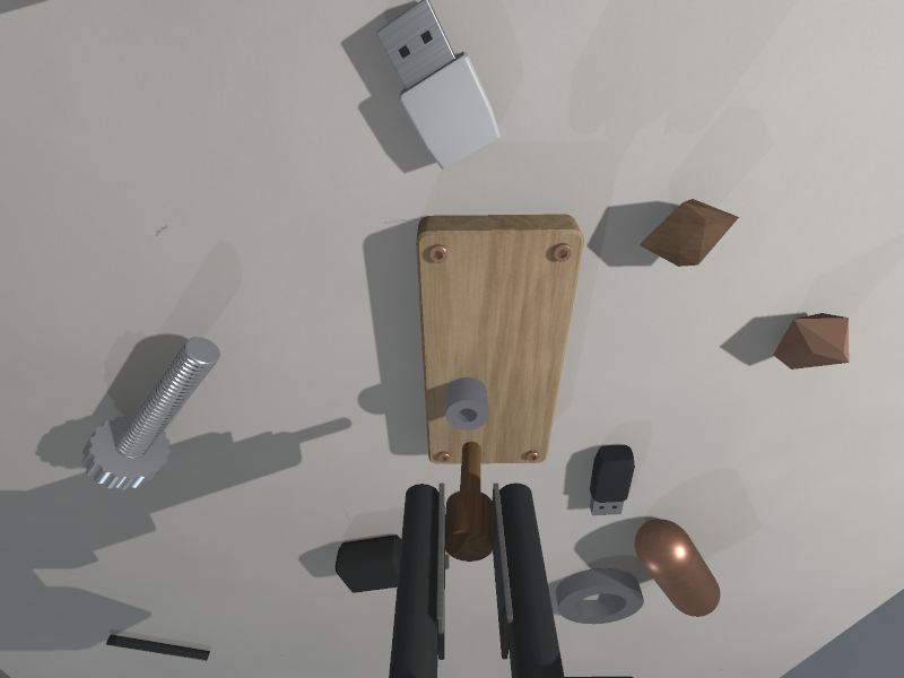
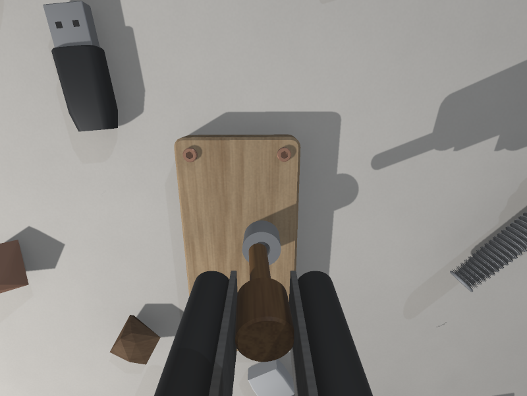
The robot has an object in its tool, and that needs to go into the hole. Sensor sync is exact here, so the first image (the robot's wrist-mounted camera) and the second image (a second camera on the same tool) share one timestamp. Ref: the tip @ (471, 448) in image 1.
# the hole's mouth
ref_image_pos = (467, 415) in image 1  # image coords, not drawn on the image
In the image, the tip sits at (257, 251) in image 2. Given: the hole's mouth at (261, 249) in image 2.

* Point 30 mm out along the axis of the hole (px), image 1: (471, 504)
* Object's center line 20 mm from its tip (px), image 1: (469, 506)
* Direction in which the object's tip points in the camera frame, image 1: [0.06, -0.54, 0.84]
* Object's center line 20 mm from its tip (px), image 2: (262, 299)
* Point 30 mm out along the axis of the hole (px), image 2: (260, 313)
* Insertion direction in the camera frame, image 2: [0.00, -0.31, 0.95]
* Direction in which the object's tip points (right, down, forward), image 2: [-0.07, -0.38, 0.92]
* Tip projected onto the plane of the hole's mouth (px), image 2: (258, 238)
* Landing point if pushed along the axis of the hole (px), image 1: (470, 425)
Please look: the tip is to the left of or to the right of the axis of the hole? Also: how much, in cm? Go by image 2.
Left, 0.1 cm
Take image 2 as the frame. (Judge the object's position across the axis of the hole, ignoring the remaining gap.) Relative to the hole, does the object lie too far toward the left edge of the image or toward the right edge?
It lies too far toward the left edge.
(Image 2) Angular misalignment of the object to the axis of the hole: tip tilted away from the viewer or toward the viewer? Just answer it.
Toward
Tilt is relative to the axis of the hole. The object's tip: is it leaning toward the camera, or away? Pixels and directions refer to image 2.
toward
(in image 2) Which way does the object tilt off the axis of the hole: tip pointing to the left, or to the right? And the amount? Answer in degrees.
Left, 4°
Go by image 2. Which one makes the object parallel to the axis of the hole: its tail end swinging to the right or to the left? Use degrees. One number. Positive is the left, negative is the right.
4
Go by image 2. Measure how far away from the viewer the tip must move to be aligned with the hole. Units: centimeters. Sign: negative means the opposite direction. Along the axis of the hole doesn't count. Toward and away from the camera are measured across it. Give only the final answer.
0.4
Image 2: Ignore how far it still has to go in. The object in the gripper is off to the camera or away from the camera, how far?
To the camera, 4 mm.
